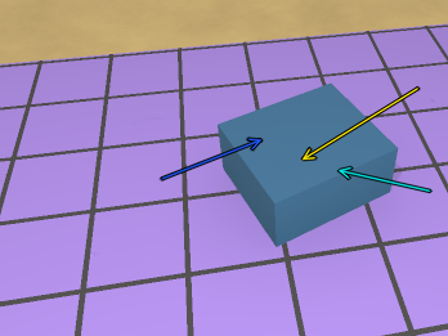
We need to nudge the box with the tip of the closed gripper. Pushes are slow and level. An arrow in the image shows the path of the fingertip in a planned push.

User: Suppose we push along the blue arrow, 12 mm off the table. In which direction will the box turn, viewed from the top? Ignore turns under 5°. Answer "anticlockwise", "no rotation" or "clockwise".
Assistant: clockwise
